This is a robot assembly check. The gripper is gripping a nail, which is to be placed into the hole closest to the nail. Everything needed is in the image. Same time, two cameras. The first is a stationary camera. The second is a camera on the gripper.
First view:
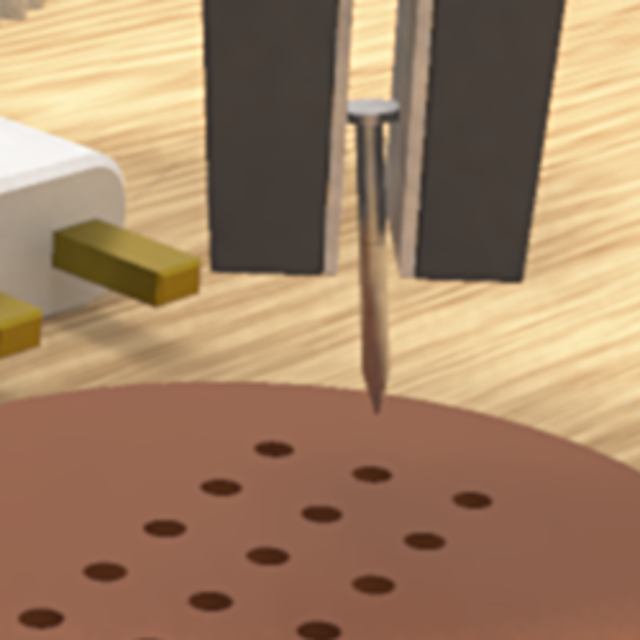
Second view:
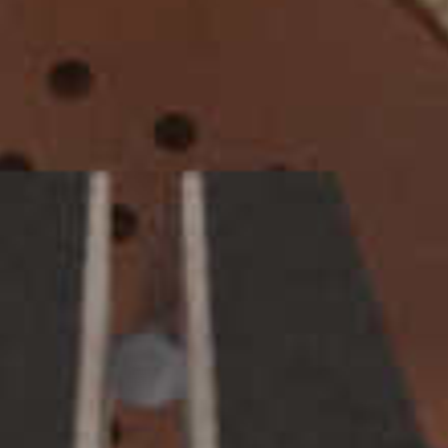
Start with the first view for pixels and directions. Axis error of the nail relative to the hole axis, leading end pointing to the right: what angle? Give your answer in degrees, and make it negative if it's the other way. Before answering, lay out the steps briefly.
Leading end at x=377, y=413
20 mm back along its center line: x=371, y=184
If it were straight, that would be at x=392, y=190
The difference has a component of 21.4 px to the left
At about 12.17 px/mm, that's 21.4 / 12.17 = 1.8 mm
Its rear end leans asin(1.8 / 20) = 5° that way, so its leading end points to the right
=> 5
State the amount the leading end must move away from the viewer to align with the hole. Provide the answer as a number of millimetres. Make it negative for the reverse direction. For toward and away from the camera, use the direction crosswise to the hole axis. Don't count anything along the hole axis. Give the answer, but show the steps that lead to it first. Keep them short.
The first view: leading end at x=377, y=413, hole at x=372, y=474
The second view: leading end at x=174, y=200, hole at x=175, y=133
Let g be the gap along the axis, d the offset away from the first view's camera, and s the offset to the right in the first view
s ≈ 0.1 mm
In the first view it looks 5.2 mm out along the axis: 0.91 g + 0.41 d = 5.2
In the second view it looks 5.2 mm out along the axis: 0.45 g - 0.88 d + 0.11 s = 5.2
Solving: g = 6.8 mm, d = -2.4 mm
=> 2.4
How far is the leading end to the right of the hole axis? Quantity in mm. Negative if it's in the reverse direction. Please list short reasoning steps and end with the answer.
Leading end at x=377, y=413, hole at x=372, y=474
Gap along the axis ≈ 6.8 mm
Pushed straight in, it lands at x=372, y=486
Its miss has a component of 1.0 px to the right
Scale that way ≈ 11.68 px/mm
Offset = 1.0 / 11.68 = 0.1 mm
=> 0.1
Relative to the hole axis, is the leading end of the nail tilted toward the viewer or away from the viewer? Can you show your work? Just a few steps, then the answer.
If it were straight, the nail would be seen about 67° from end-on
It's seen about 71° from end-on
Its rear end leans 71 - 67 = 4° away from the viewer, so its leading end points toward the viewer
=> Toward
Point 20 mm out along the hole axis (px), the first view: x=386, y=257
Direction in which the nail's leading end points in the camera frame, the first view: [0.01, 0.95, 0.32]
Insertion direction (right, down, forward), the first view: [-0.08, 0.92, 0.39]
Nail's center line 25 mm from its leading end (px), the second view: x=148, y=358
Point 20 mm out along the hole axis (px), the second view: x=179, y=262
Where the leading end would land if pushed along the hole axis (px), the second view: x=173, y=160
